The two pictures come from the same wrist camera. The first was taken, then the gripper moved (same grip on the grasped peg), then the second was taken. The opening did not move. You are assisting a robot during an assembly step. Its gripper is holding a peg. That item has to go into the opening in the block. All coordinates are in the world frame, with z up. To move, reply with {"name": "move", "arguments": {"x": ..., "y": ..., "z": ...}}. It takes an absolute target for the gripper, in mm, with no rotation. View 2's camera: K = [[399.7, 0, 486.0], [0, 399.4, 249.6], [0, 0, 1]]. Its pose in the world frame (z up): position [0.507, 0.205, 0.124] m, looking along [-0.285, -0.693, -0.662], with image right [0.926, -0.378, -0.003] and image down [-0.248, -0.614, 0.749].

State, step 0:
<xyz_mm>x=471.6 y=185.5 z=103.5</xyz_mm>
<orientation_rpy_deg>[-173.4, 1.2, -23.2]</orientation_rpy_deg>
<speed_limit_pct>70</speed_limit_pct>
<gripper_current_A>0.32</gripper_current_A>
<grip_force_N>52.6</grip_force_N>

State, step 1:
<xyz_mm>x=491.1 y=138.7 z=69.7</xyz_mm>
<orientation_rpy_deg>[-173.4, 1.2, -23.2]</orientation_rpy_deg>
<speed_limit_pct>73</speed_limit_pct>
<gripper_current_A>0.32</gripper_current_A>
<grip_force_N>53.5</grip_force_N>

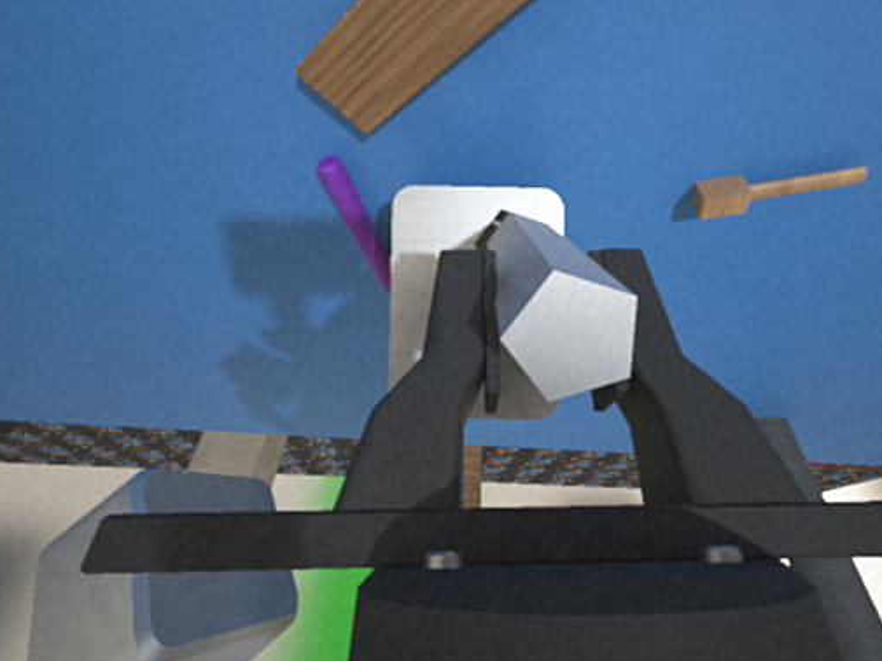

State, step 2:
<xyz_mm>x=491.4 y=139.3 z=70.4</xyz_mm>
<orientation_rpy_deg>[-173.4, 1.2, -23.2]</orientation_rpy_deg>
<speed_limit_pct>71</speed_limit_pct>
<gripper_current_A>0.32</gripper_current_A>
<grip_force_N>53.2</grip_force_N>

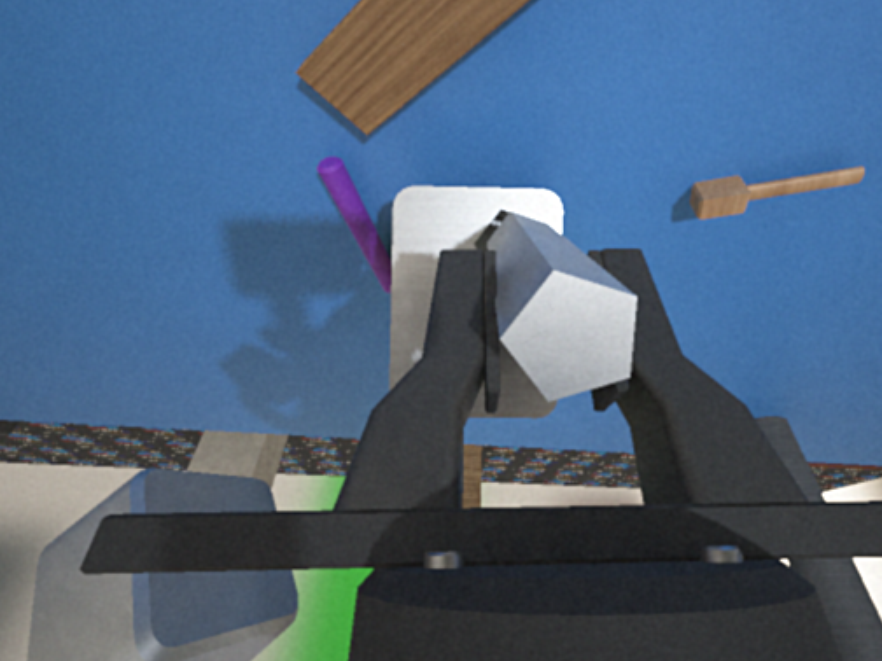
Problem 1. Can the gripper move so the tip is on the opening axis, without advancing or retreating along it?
{"name": "move", "arguments": {"x": 488.9, "y": 139.8, "z": 71.0}}

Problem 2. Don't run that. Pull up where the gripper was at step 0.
x=471.6 y=185.5 z=103.5
